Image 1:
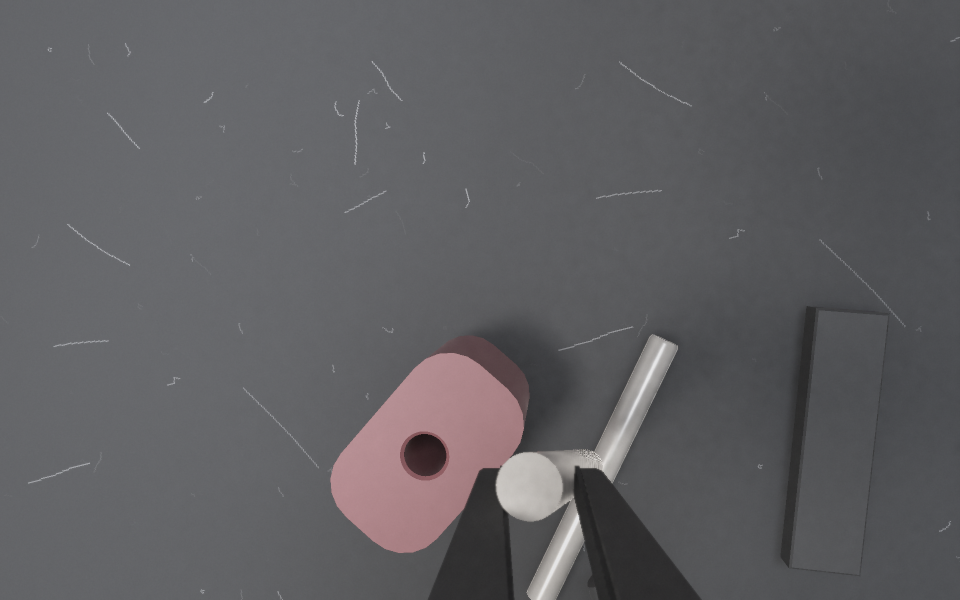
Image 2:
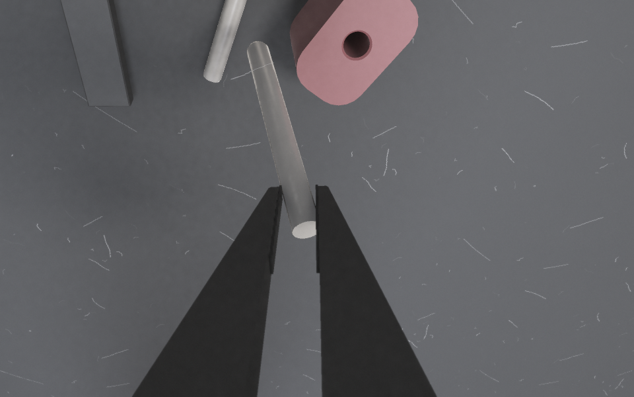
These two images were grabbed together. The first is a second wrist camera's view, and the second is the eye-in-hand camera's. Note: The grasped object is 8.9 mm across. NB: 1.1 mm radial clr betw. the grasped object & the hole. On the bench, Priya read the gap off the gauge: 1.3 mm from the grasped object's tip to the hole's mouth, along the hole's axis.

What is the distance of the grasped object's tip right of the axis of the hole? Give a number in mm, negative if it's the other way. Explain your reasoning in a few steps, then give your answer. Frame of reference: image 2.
Leading end at (257, 49), hole at (356, 45)
Gap along the axis ≈ 1.3 mm
Pushed straight in, it lands at (257, 48)
Its miss has a component of 97.1 px left
Scale that way ≈ 2.47 px/mm
Offset = 97.1 / 2.47 = 39.3 mm
So: -39.3
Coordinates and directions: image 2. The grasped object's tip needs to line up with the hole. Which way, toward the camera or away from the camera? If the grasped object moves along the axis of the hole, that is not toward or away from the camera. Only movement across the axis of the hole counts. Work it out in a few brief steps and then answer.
Image 2: leading end at (257, 49), hole at (356, 45)
Image 1: leading end at (585, 467), hole at (424, 456)
Let g be the gap along the axis, d the offset away from image 2's camera, and s the offset to the right in image 2
s ≈ -39.4 mm
In image 2 it looks -16.9 mm out along the axis: 0.4 g + 0.89 d + 0.22 s = -16.9
In image 1 it looks -19.4 mm out along the axis: 0.32 g - 0.67 d + 0.67 s = -19.4
Solving: g = 1.3 mm, d = -9.8 mm
So: away
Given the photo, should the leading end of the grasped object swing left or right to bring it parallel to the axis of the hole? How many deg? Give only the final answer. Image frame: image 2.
right, 4 deg
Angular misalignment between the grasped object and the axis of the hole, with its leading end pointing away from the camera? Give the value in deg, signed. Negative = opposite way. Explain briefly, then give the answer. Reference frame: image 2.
If it were straight, the grasped object would be seen about 21° from end-on
It's seen about 36° from end-on
Its back end leans 36 - 21 = 15° away from the camera, so its leading end points toward the camera
So: -15
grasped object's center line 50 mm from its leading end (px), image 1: (562, 475)
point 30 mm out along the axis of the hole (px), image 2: (371, 76)
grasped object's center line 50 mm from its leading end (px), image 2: (281, 138)
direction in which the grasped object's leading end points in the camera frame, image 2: [-0.24, -0.78, 0.58]
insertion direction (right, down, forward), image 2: [-0.11, -0.62, 0.77]
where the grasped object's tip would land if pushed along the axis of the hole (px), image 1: (585, 465)
